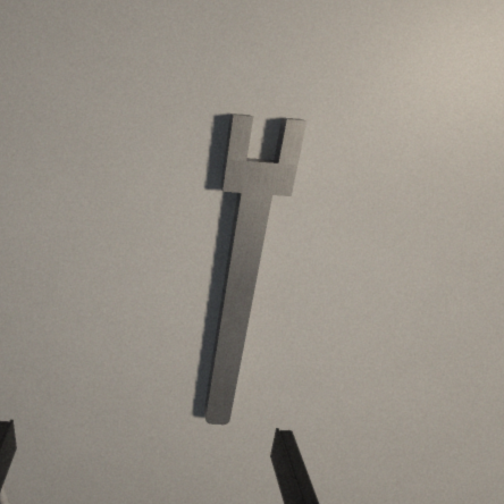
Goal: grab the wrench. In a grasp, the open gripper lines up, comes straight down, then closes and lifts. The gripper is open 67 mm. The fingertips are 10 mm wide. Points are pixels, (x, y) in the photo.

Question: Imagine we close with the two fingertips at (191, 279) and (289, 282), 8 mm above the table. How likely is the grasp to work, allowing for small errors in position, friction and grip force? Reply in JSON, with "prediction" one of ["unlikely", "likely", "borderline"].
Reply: {"prediction": "likely"}
